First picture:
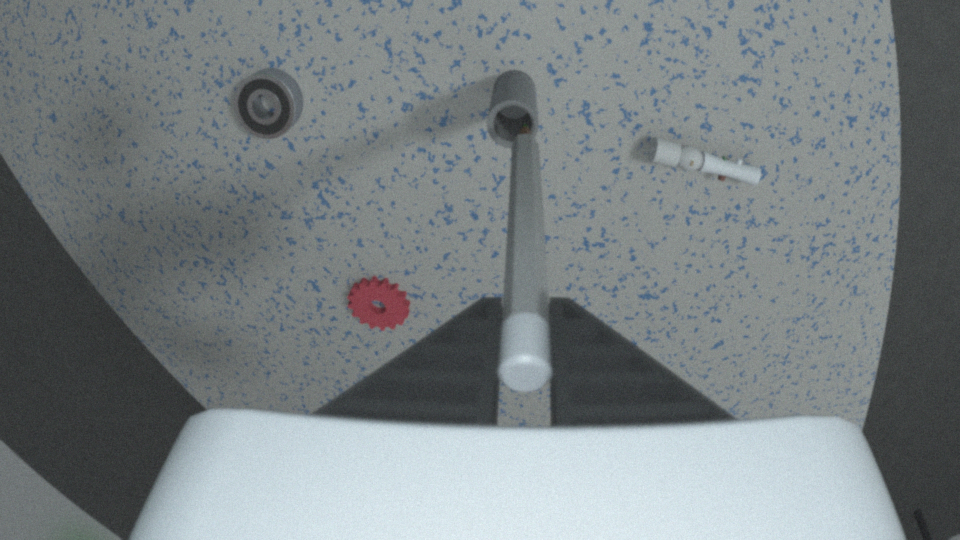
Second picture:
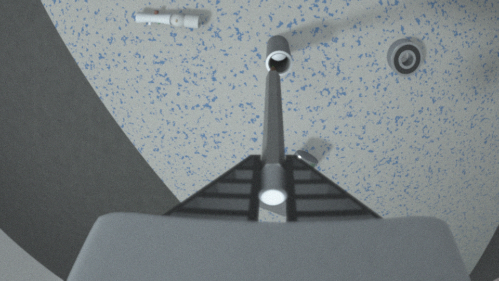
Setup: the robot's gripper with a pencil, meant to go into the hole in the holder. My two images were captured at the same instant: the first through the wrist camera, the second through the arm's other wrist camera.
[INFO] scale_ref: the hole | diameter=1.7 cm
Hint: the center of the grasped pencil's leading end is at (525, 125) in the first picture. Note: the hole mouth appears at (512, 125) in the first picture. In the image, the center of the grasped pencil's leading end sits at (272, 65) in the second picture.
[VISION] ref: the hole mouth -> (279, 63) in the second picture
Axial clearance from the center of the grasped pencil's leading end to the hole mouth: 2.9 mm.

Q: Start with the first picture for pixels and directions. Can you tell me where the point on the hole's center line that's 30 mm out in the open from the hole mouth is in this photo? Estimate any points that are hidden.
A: (511, 151)
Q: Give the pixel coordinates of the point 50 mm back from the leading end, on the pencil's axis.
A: (525, 173)
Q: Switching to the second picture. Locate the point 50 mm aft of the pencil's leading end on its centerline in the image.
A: (273, 91)
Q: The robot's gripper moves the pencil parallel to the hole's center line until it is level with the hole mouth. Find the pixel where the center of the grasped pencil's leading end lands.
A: (272, 64)
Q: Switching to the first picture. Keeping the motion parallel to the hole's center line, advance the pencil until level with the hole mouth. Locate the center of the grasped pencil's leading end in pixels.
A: (525, 122)
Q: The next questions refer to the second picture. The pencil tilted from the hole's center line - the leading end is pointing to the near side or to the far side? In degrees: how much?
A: 0.0 degrees
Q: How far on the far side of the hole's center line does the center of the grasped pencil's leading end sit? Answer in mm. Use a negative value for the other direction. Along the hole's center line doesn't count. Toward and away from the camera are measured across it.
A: +0.8
